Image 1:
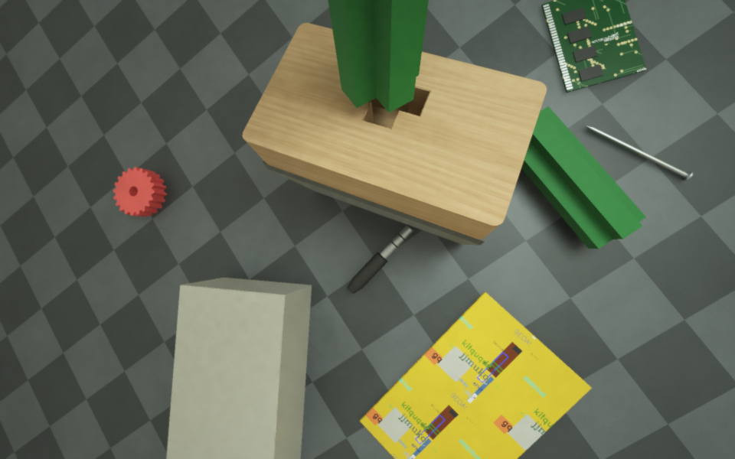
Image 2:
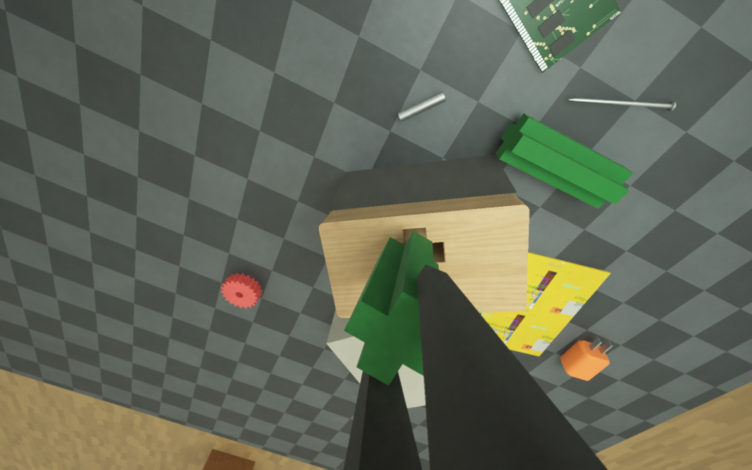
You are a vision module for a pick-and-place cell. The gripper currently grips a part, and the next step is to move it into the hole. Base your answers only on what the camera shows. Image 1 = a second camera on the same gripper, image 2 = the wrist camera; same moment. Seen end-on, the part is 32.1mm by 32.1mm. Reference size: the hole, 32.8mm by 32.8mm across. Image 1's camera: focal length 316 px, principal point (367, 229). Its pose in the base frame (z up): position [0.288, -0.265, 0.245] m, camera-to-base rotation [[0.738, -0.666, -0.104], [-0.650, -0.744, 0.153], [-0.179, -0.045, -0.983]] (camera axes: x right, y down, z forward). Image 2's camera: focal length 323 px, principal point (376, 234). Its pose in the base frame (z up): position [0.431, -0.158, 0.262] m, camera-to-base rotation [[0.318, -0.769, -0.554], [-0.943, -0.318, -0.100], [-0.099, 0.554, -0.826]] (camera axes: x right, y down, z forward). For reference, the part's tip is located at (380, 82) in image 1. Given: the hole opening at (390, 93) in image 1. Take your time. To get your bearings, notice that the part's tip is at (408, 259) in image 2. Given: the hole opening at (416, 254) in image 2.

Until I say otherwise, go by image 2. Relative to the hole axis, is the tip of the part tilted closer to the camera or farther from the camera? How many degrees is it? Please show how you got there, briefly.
Tip at (408, 259)
50 mm back along its center line: (403, 293)
If it were straight, that would be at (404, 308)
The difference has a component of 14.3 px closer to the camera
At about 1.93 px/mm, that's 14.3 / 1.93 = 7.4 mm
Its rear end leans asin(7.4 / 50) = 9° that way, so its tip points farther from the camera
Final answer: Farther, 9°
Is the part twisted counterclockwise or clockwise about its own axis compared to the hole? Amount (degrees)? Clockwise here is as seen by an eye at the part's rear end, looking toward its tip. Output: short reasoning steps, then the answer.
Across its tip, its midline runs from (385, 245) to (432, 272)
Matched to the hole, that would run from (382, 260) to (436, 257)
So it's rolled about 35° clockwise
Final answer: Clockwise, 35°
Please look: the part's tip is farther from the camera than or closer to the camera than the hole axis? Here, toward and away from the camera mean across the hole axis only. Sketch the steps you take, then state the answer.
Image 2: tip at (408, 259), hole at (416, 254)
Image 1: tip at (380, 82), hole at (390, 93)
Let g be the gap along the axis, d the offset away from image 2's camera, and s the offset to the right in image 2
s ≈ -4.3 mm
In image 2 it looks 2.9 mm out along the axis: 0.42 g + 0.91 d + 0.02 s = 2.9
In image 1 it looks 4.6 mm out along the axis: 0.6 g - 0.67 d - 0.43 s = 4.6
Solving: g = 5.4 mm, d = 0.8 mm
Final answer: Farther
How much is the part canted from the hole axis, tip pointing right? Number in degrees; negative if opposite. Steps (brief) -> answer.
Tip at (408, 259)
50 mm back along its center line: (403, 293)
If it were straight, that would be at (404, 308)
The difference has a component of 2.4 px left
At about 2.27 px/mm, that's 2.4 / 2.27 = 1.1 mm
Its rear end leans asin(1.1 / 50) = 1° that way, so its tip points right
Final answer: 1
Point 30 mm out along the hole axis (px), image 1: (387, 38)
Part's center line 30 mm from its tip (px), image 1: (379, 13)
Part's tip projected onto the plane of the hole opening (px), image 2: (409, 255)
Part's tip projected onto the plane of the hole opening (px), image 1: (381, 90)
